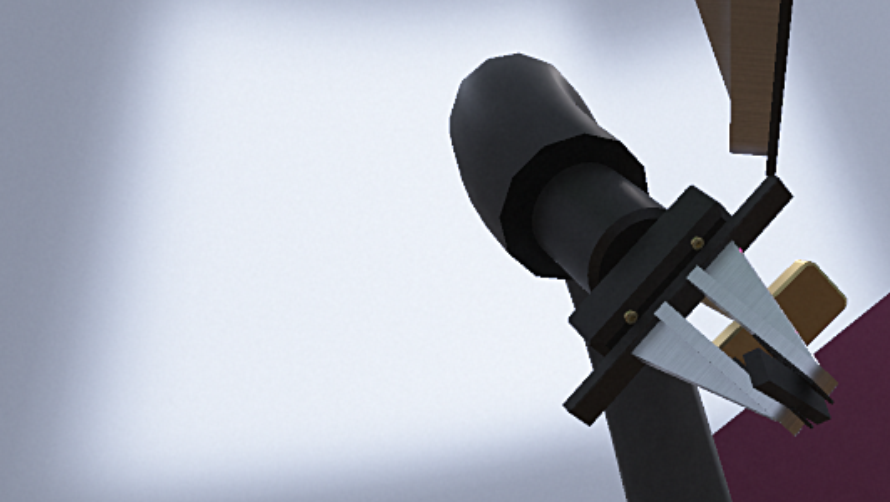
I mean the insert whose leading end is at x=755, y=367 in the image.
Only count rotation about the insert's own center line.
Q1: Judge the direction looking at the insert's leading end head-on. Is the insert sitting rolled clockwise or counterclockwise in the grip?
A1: Clockwise

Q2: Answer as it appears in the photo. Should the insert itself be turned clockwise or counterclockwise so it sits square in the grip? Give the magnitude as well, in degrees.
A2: 29° counterclockwise

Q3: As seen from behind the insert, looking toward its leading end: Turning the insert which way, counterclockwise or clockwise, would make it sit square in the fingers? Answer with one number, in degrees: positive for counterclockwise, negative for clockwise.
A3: -29

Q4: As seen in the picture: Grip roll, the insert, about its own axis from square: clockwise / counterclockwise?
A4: Clockwise
